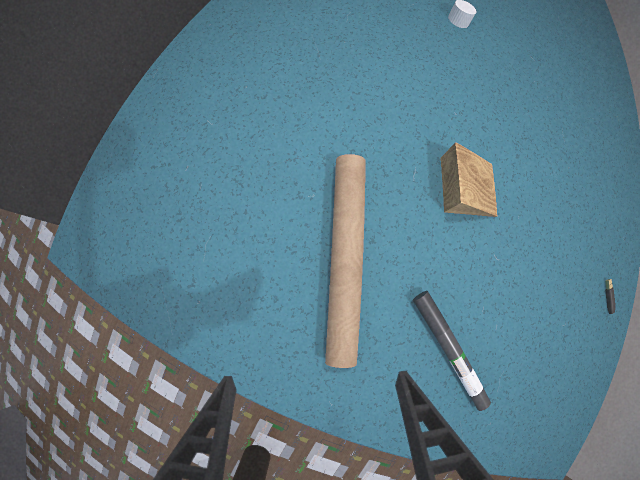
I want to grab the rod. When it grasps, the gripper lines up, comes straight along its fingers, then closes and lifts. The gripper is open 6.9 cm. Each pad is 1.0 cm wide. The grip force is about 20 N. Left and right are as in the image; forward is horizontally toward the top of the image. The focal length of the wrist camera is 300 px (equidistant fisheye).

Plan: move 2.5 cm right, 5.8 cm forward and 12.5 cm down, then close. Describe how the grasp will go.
It's held firmly, and lifts cleanly.

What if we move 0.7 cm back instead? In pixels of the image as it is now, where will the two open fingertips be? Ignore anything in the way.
(235, 397) and (396, 393)

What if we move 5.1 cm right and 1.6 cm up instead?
(361, 399) and (516, 372)
